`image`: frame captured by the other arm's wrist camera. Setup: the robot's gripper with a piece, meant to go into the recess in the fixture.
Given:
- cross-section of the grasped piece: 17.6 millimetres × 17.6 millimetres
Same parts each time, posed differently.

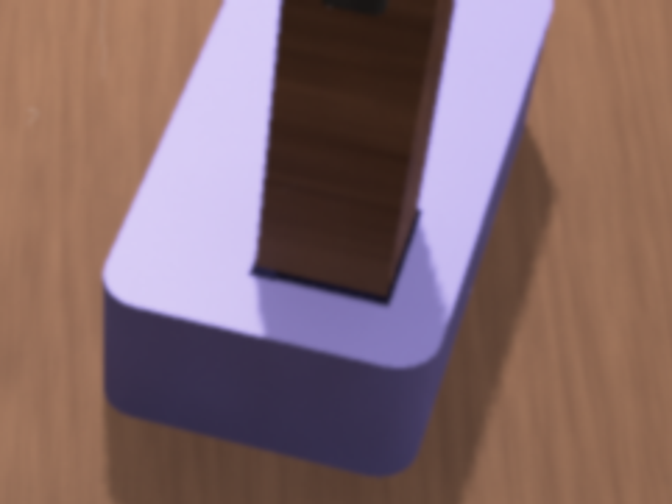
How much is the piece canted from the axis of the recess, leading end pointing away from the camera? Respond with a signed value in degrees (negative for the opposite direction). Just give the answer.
0

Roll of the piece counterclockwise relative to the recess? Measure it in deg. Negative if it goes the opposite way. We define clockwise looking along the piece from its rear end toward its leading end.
0

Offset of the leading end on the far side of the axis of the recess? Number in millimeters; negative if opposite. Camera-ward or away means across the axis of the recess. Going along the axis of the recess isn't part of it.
0

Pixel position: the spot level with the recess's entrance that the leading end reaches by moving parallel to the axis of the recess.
(336, 242)

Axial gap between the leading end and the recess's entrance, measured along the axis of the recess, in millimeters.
1 mm

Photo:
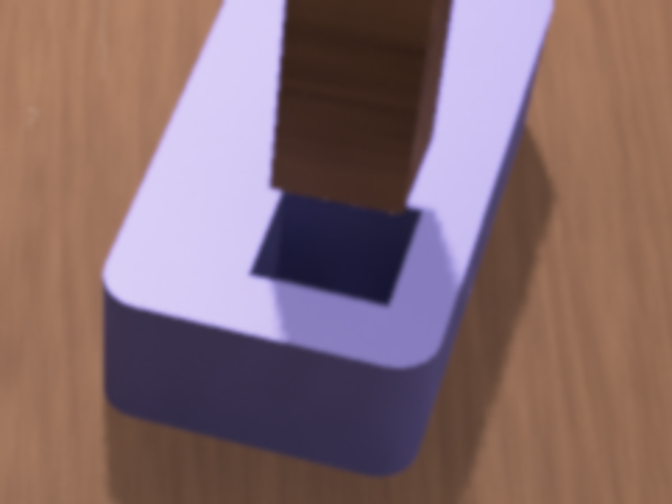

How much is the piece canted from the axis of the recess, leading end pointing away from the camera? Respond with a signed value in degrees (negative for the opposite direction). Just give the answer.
-7

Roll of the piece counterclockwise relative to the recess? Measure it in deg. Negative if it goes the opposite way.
0

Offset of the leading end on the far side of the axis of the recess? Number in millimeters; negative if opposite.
6

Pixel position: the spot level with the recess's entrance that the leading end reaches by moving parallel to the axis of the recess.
(345, 209)

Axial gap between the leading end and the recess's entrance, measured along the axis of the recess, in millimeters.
8 mm

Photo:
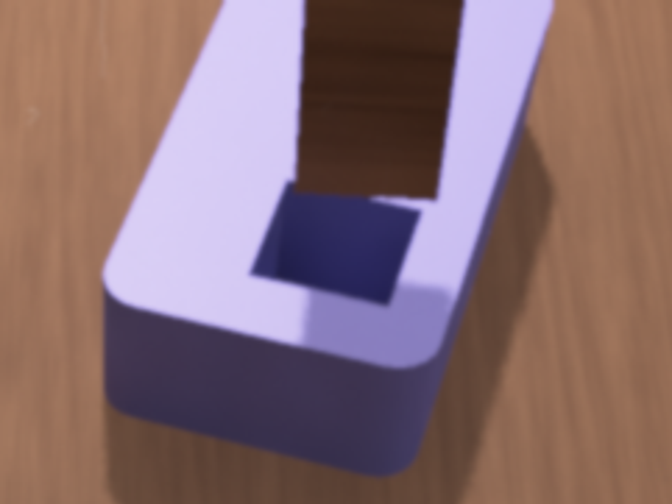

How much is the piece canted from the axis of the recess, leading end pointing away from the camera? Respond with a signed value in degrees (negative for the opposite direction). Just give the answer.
4

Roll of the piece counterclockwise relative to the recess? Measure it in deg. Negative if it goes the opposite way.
10

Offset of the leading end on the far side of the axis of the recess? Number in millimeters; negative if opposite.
0

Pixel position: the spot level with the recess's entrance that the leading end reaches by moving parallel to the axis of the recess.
(355, 247)

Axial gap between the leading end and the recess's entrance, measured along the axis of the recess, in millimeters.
17 mm

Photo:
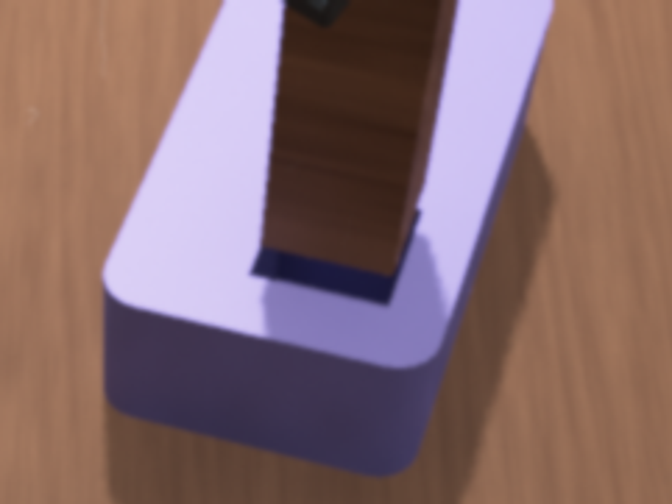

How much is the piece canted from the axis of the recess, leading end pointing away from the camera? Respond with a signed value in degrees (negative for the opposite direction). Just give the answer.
0

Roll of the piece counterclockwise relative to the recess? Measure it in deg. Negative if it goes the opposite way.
0

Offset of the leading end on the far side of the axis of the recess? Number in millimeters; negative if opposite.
0

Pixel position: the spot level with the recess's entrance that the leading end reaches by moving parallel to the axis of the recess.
(339, 243)

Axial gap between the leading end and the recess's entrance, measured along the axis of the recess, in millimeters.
5 mm

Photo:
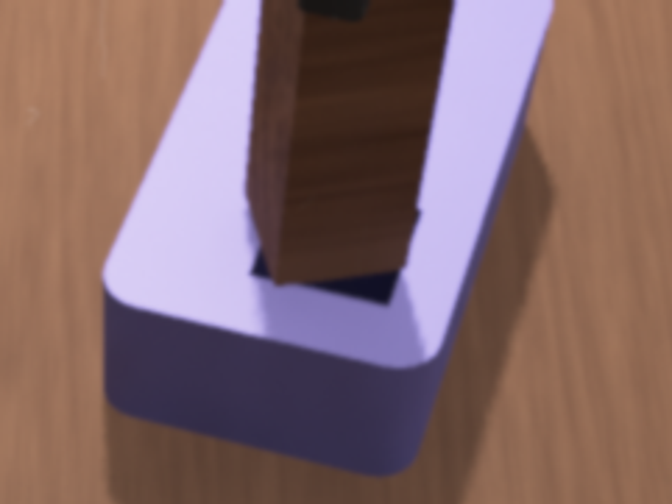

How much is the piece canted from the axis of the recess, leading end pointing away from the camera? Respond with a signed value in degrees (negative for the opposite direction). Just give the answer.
0

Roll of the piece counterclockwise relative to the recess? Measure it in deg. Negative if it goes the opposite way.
29

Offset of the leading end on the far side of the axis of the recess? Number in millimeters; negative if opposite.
0

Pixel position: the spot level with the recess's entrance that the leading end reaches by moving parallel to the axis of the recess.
(322, 239)

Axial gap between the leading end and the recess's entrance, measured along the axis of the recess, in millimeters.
1 mm

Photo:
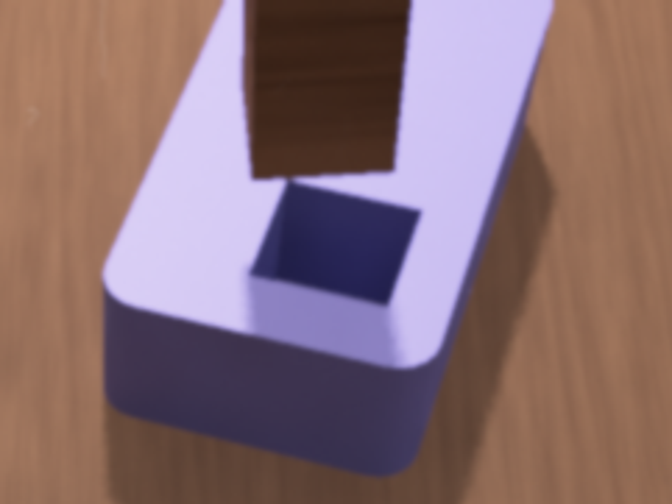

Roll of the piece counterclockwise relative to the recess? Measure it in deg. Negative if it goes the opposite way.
20

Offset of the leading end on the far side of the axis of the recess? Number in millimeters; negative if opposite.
1

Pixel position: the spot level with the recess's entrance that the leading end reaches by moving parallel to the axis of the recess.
(303, 235)

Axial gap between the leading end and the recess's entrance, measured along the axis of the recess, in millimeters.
17 mm
